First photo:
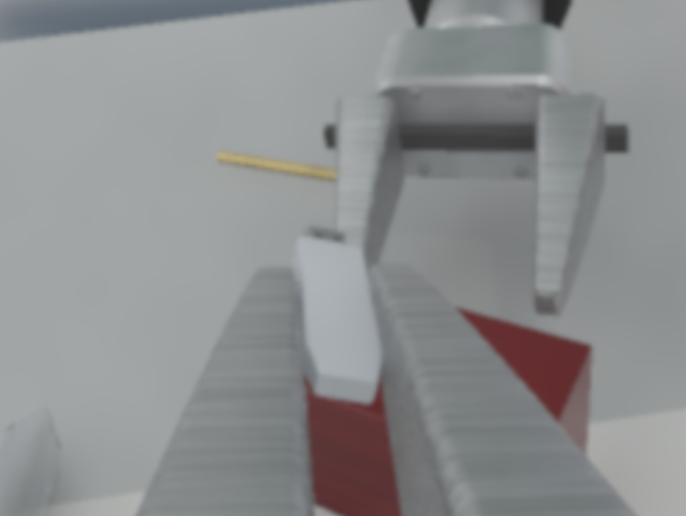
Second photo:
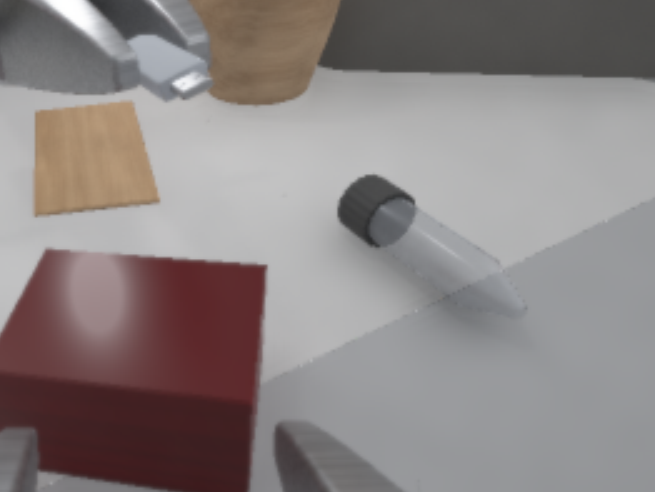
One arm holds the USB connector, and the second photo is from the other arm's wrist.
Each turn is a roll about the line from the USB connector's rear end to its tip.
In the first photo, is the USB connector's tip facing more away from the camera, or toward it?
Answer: Away
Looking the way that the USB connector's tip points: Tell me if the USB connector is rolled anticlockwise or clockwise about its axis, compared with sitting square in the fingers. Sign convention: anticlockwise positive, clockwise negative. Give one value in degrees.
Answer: -14
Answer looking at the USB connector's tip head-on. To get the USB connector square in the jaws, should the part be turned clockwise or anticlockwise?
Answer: Clockwise
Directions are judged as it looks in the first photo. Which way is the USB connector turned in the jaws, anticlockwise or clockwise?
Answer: Clockwise
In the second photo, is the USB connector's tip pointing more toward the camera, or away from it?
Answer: Toward
